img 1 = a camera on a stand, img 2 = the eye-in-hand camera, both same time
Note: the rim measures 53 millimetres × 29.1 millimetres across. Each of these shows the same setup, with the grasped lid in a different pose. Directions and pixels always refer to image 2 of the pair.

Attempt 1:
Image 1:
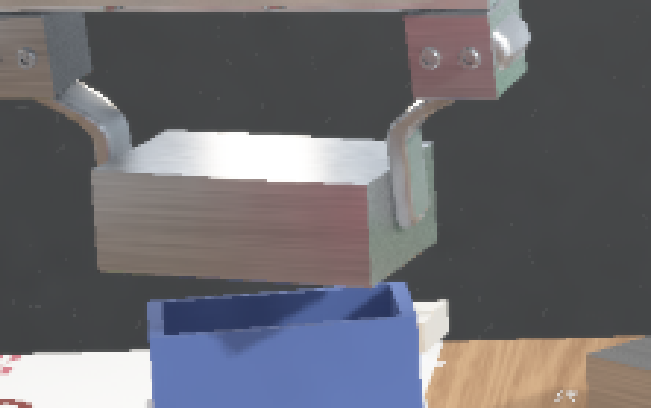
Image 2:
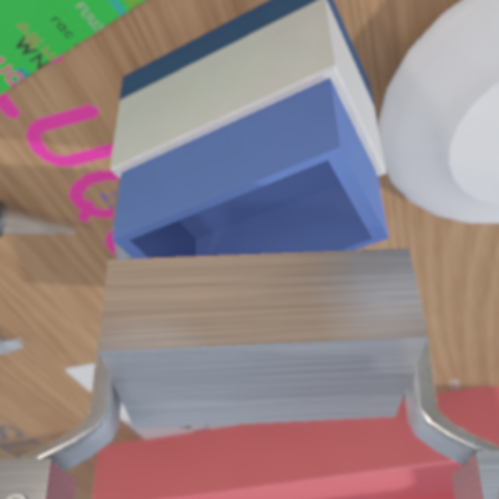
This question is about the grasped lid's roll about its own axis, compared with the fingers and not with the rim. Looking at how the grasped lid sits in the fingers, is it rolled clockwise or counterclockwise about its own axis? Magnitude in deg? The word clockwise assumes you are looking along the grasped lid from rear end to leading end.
0 degrees
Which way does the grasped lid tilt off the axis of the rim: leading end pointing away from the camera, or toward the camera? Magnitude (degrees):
toward, 1 degree
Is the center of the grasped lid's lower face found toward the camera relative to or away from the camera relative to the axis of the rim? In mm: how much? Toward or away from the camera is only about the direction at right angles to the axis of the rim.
away, 6.6 mm
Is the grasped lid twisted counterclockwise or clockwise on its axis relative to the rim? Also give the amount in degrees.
clockwise, 27 degrees

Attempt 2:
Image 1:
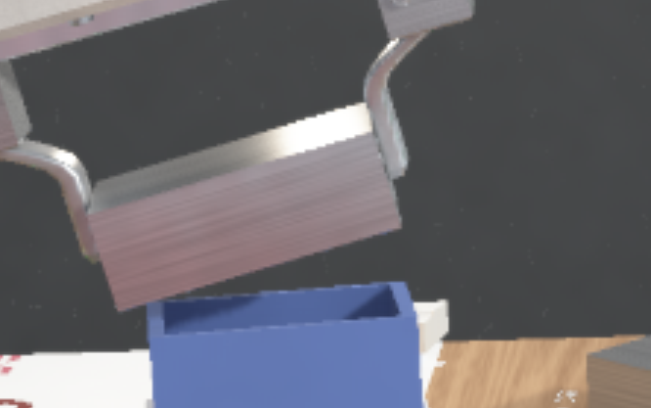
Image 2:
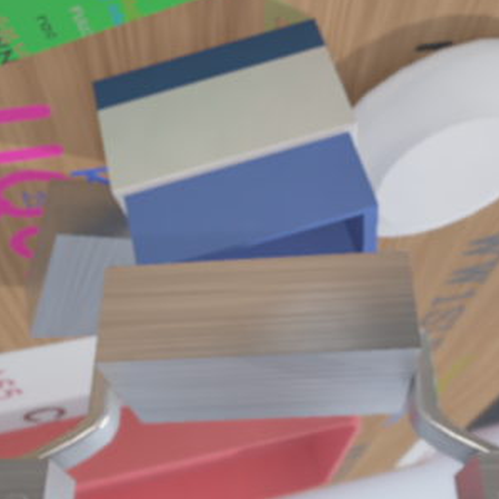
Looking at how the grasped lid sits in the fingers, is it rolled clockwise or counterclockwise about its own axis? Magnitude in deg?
counterclockwise, 5 degrees
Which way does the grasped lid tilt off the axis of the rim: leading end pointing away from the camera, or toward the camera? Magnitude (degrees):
away, 2 degrees
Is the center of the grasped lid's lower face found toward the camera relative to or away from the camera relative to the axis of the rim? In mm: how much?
toward, 6.6 mm
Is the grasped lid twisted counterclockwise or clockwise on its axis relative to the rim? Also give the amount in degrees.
clockwise, 3 degrees

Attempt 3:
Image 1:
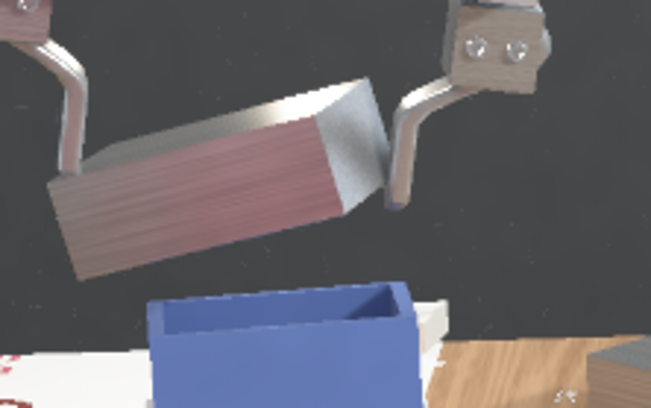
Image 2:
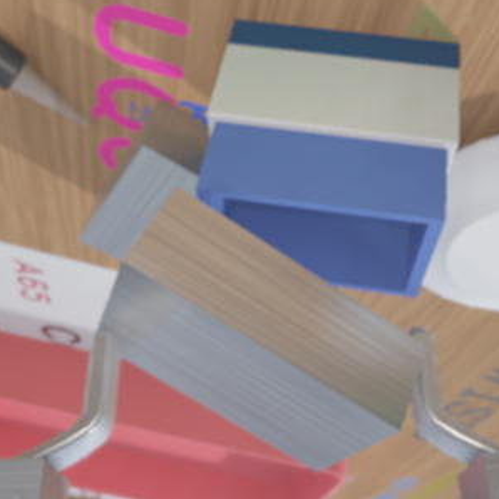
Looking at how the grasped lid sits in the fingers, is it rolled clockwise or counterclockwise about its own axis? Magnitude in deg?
clockwise, 24 degrees
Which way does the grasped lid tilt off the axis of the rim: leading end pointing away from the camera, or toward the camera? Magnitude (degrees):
away, 4 degrees
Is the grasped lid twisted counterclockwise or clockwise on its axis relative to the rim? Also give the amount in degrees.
clockwise, 22 degrees

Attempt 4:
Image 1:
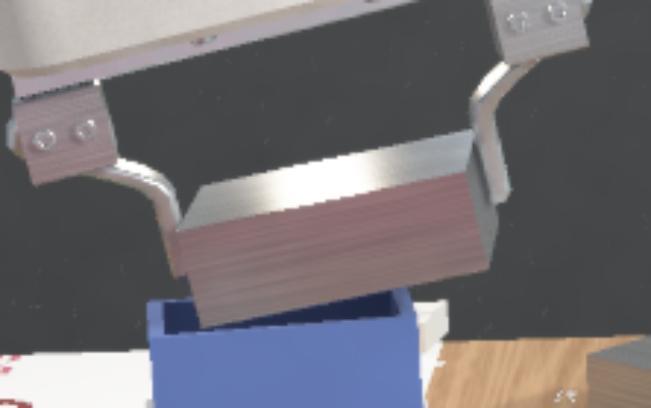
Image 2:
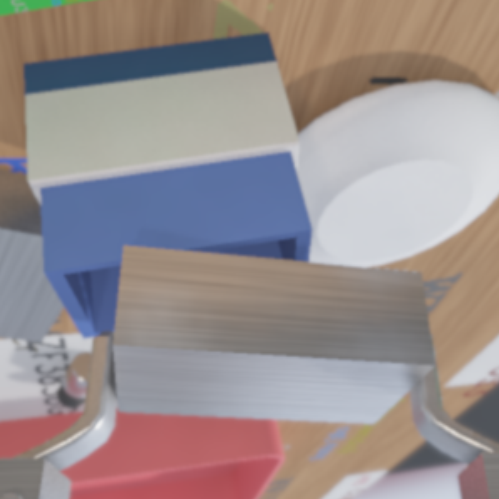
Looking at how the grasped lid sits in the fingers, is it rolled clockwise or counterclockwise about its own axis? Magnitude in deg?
clockwise, 10 degrees
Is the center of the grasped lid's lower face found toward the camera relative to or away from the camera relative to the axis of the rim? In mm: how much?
away, 1.1 mm
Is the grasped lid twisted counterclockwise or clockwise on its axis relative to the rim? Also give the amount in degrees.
clockwise, 10 degrees

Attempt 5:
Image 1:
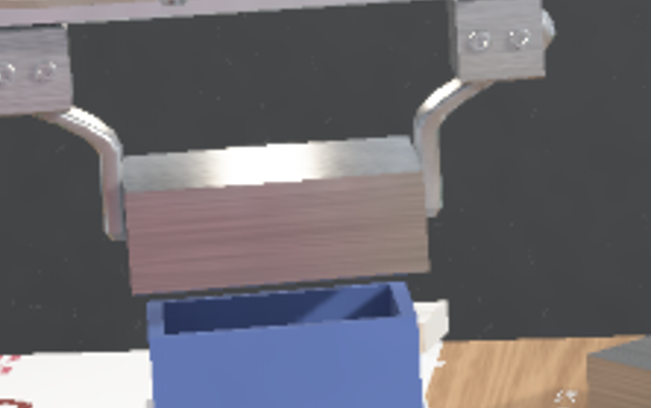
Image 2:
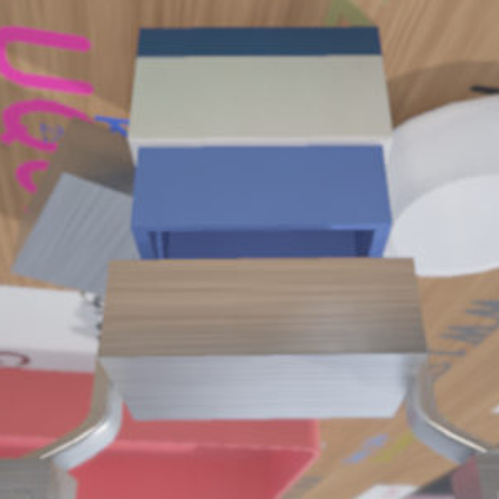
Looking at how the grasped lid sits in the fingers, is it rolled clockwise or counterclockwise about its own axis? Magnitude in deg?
0 degrees
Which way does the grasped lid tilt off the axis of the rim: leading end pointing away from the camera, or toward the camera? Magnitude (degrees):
0 degrees
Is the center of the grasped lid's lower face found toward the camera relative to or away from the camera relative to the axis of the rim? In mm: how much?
0.0 mm
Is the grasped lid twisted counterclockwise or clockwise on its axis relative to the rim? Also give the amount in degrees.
0 degrees
